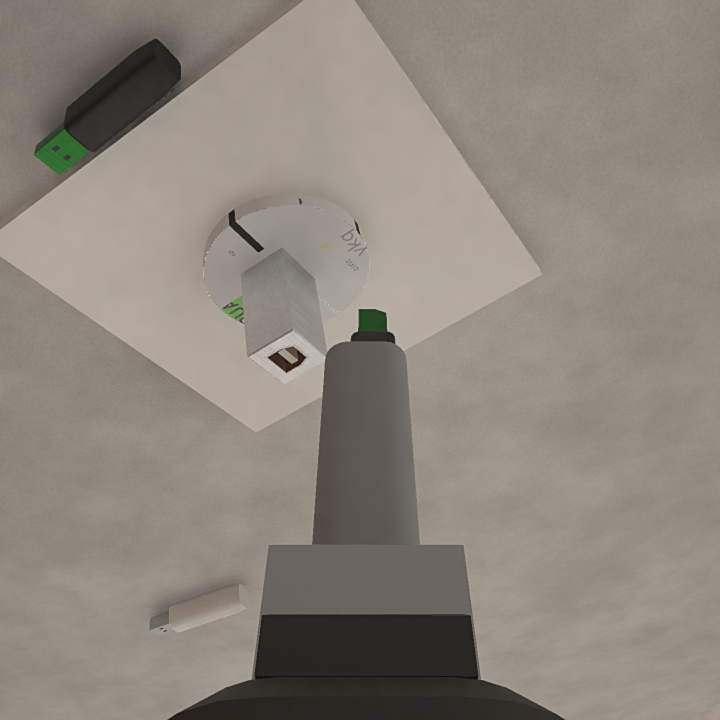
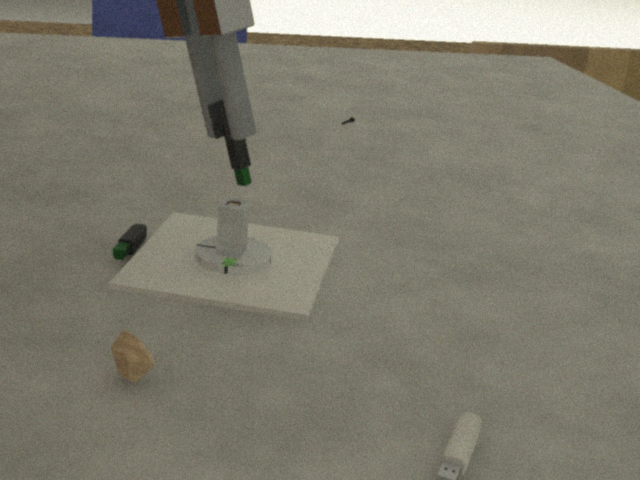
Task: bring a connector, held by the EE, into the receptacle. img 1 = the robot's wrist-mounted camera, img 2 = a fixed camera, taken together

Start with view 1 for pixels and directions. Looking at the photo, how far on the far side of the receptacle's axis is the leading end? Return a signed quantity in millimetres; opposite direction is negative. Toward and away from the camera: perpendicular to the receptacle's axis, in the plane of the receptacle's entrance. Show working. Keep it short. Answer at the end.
View 1: leading end at [372, 321], receptacle at [288, 358]
View 2: leading end at [245, 184], receptacle at [234, 203]
Let g be the gap along the axis, d the offset away from view 1's camera, and s the offset to the right in view 1
s ≈ 24.0 mm
In view 1 it looks -6.9 mm out along the axis: 0.74 g + 0.67 d - 0.05 s = -6.9
In view 2 it looks 13.0 mm out along the axis: 0.93 g - 0.24 d + 0.27 s = 13.0
Solving: g = 3.7 mm, d = -12.6 mm
Answer: -12.6

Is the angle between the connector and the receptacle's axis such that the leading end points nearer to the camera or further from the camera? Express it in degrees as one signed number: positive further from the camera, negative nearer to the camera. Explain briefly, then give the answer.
If it were straight, the connector would be seen about 46° from end-on
It's seen about 33° from end-on
Its back end leans 46 - 33 = 13° nearer to the camera, so its leading end points further from the camera
Answer: 13

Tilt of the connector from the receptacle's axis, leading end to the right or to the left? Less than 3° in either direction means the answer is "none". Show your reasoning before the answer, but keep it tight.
Leading end at [372, 321]
10 mm back along its center line: [372, 342]
If it were straight, that would be at [378, 349]
The difference has a component of 5.2 px to the left
At about 3.95 px/mm, that's 5.2 / 3.95 = 1.3 mm
Its back end leans asin(1.3 / 10) = 7° that way, so its leading end points to the right
Answer: Right

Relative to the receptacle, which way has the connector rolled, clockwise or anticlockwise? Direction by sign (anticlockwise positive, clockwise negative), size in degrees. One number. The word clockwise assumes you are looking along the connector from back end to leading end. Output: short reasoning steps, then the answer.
Across its leading end, its midline runs from [358, 321] to [386, 321]
Matched to the receptacle, that would run from [361, 328] to [384, 314]
So it's rolled about 34° clockwise
Answer: -34

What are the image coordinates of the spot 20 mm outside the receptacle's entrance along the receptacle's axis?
[295, 415]

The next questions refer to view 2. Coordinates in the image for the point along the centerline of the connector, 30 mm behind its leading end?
[235, 140]

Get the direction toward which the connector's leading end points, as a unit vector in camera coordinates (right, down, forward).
[0.18, 0.92, 0.35]

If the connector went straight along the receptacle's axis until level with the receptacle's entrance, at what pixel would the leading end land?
[244, 189]

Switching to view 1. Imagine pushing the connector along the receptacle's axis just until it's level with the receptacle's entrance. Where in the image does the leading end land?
[370, 311]

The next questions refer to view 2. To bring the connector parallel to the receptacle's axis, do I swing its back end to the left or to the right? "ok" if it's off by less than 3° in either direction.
Right

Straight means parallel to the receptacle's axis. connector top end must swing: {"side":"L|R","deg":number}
{"side":"R","deg":15}
